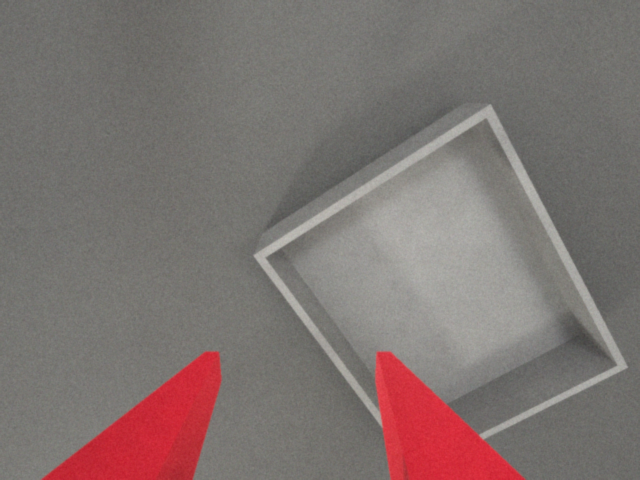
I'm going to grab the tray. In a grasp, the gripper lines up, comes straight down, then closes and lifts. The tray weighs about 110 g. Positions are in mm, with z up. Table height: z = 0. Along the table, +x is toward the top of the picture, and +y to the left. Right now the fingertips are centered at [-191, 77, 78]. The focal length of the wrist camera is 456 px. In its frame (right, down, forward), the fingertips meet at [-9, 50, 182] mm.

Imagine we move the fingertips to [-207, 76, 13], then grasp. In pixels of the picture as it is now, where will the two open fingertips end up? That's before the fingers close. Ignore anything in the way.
[249, 323] and [363, 322]

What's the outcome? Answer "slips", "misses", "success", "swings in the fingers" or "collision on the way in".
success
